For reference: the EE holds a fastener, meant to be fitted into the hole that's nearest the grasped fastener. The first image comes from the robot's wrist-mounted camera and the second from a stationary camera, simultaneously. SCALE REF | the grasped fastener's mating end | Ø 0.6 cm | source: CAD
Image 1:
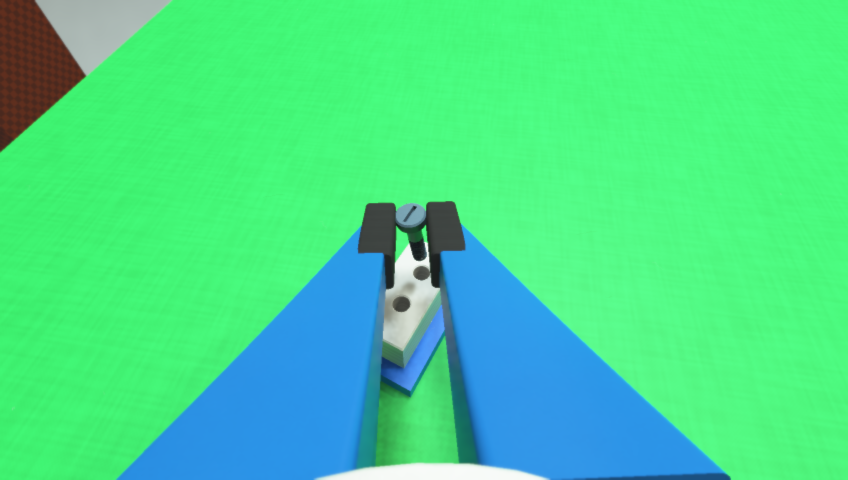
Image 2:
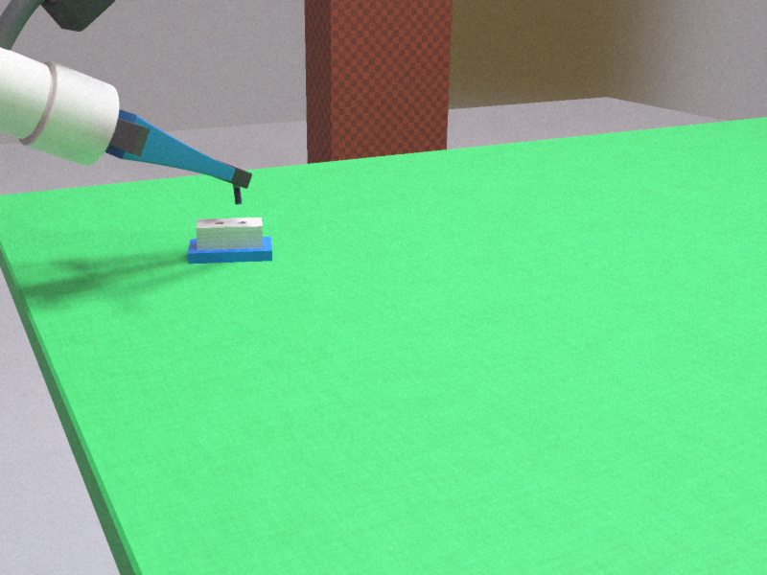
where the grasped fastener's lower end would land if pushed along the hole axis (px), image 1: [420, 275]
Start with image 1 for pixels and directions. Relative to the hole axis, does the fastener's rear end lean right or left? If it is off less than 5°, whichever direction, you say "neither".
left
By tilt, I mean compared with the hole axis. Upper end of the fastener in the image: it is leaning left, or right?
left
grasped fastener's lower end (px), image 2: [238, 204]
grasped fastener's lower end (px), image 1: [420, 255]
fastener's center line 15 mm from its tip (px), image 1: [414, 233]
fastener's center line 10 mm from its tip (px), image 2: [237, 191]
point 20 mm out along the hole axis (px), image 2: [240, 197]
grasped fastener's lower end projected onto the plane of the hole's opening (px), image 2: [239, 222]
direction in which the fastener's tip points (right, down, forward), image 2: [0.08, 0.96, 0.26]
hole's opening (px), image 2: [241, 222]
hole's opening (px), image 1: [421, 272]
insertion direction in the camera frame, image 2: [-0.01, 0.94, 0.35]
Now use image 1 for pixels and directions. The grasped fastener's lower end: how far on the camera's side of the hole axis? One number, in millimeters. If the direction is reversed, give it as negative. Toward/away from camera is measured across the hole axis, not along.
1.5
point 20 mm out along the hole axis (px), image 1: [421, 244]
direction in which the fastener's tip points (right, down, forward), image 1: [0.13, 0.59, 0.80]
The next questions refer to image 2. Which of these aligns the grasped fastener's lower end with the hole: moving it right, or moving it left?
right
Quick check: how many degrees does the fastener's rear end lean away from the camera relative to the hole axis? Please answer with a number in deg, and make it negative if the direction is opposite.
7
